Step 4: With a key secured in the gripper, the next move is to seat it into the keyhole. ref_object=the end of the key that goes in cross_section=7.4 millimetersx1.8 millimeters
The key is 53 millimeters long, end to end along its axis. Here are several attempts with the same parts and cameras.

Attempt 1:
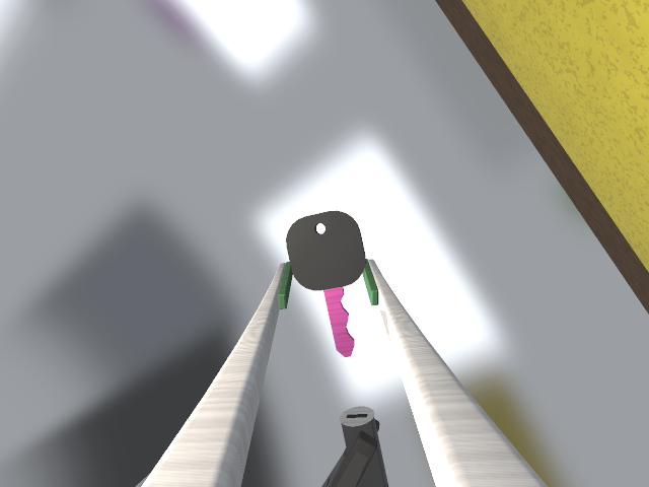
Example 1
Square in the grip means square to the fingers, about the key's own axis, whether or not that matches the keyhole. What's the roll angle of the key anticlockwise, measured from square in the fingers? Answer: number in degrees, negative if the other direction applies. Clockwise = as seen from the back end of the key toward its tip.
-11
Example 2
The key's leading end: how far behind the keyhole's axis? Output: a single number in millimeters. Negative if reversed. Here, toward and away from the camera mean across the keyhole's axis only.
-2
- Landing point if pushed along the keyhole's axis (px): (361, 418)
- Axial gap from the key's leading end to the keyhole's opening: 23 mm

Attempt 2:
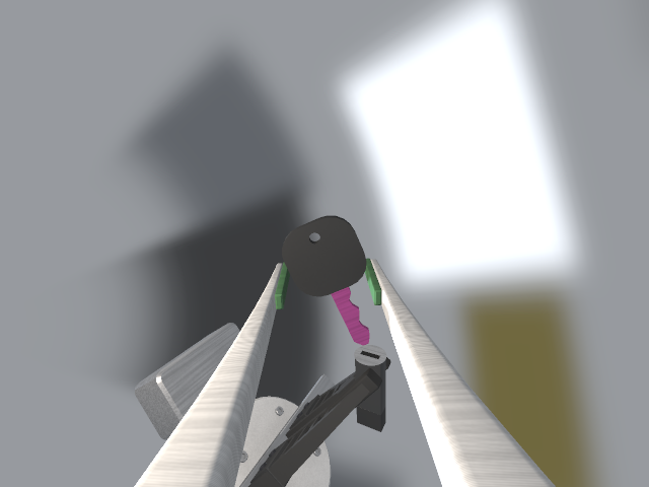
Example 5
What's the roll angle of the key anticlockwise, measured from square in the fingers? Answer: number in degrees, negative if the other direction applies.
0
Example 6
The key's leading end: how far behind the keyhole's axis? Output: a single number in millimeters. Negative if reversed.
-6
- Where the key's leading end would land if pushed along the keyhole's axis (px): (366, 363)
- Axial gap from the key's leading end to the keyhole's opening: 10 mm

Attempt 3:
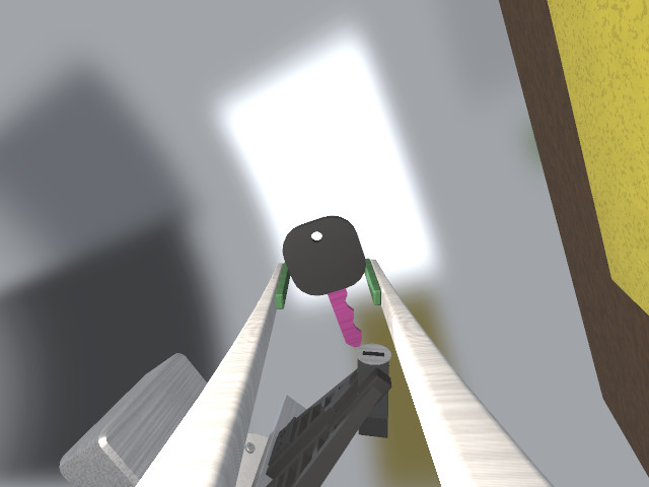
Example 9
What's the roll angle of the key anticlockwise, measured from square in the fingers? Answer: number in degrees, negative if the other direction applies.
0
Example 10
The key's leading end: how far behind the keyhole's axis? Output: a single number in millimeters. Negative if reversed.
+4
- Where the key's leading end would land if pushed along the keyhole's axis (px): (357, 346)
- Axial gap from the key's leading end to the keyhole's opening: 0 mm

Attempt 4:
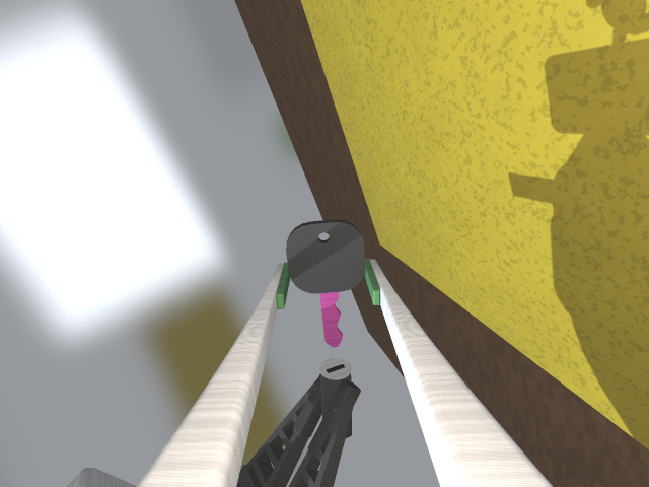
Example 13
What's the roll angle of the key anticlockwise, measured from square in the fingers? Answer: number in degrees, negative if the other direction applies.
0
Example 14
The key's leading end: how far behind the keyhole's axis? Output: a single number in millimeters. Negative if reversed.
0
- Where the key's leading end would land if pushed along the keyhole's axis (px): (335, 369)
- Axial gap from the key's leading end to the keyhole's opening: 11 mm

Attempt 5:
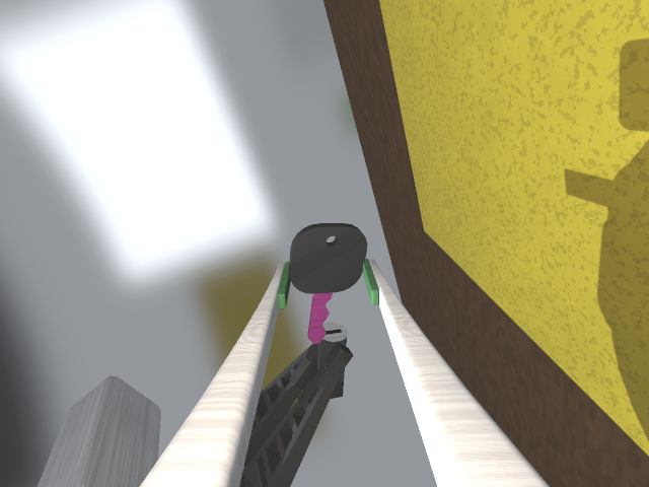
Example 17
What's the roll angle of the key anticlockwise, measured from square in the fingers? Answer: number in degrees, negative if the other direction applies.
+14
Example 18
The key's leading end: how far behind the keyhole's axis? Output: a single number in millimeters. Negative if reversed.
-11
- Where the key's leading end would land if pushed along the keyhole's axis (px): (315, 347)
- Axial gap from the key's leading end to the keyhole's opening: 3 mm

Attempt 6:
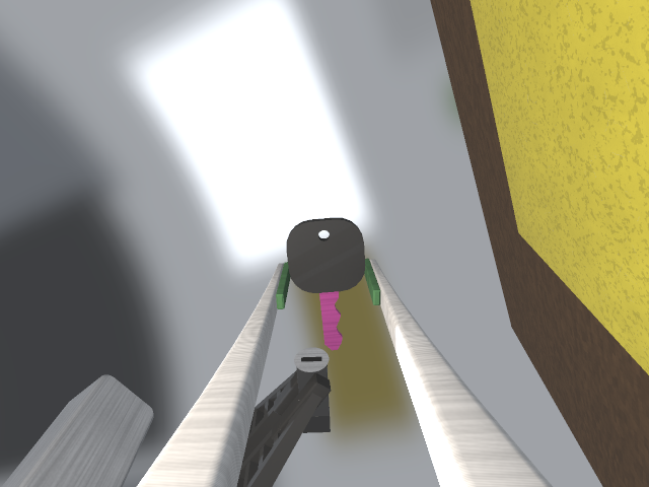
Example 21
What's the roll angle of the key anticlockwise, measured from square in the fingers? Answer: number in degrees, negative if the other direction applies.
0
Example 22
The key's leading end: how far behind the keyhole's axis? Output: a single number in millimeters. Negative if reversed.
+5
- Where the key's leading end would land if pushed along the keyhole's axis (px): (334, 349)
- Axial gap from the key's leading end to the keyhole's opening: 0 mm

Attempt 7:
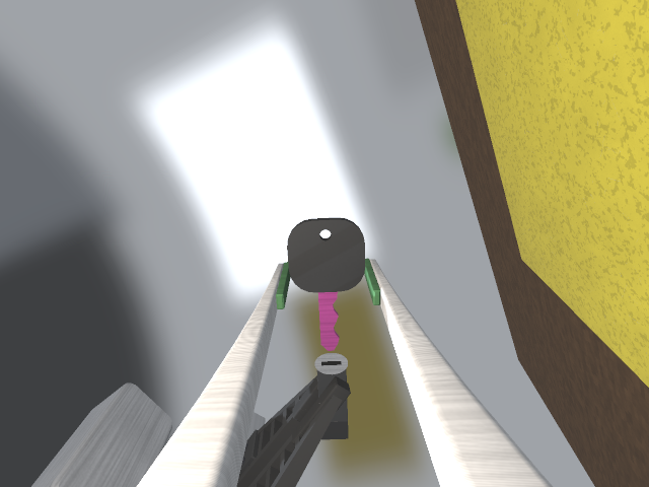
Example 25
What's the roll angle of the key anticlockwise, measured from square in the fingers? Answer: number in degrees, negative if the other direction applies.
0
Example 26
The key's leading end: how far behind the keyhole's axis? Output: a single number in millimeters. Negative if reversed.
0
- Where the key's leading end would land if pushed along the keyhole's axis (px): (331, 363)
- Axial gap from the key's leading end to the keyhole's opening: 7 mm

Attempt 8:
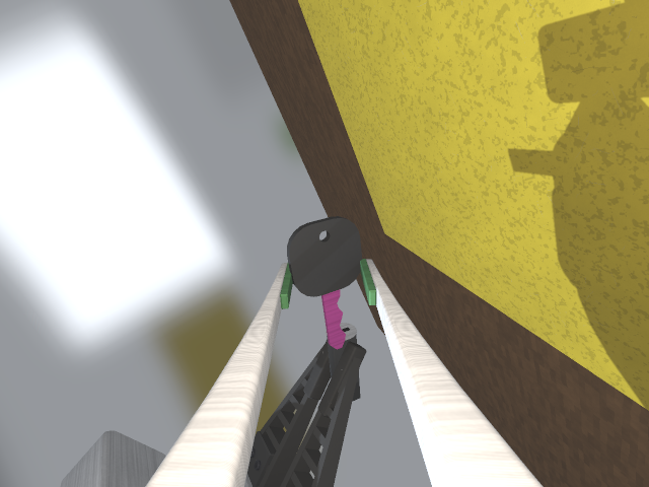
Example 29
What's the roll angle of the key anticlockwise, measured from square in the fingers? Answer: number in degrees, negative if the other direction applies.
+24
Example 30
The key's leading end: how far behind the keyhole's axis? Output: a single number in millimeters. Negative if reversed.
-11
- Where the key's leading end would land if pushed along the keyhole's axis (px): (338, 347)
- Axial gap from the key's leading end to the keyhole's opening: 0 mm
